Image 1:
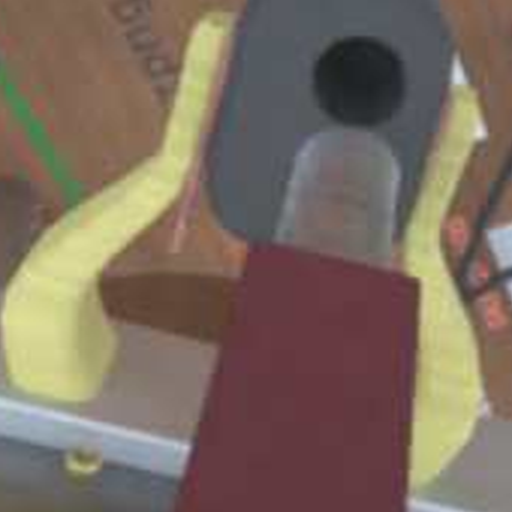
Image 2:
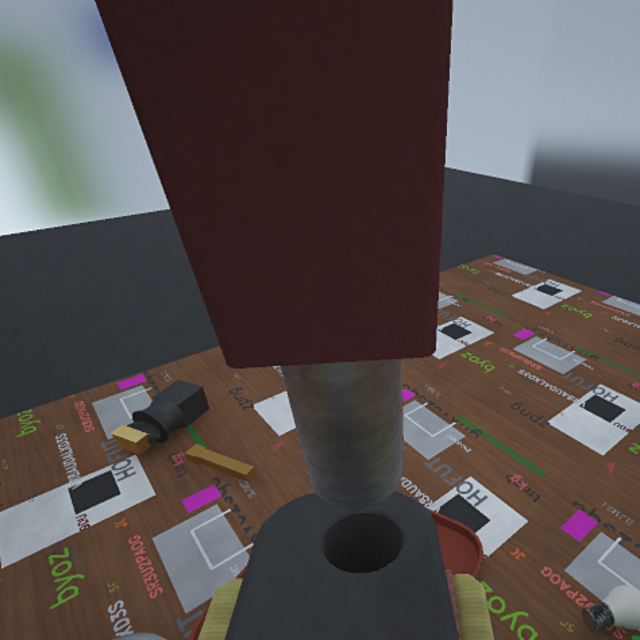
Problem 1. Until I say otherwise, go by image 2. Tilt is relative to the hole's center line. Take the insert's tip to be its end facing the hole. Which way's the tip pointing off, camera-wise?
Away from the camera.

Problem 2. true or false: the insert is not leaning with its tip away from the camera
false

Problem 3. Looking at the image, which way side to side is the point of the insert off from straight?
Right

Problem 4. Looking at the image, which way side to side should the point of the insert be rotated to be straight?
Left

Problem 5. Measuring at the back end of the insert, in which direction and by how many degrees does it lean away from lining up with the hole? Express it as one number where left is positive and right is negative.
+2°

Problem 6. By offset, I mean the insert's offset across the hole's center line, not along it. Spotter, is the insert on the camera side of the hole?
Yes

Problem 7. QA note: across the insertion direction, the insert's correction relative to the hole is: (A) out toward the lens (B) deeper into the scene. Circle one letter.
B

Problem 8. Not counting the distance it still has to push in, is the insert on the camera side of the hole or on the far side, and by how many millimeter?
On the camera side, 4.7 mm.
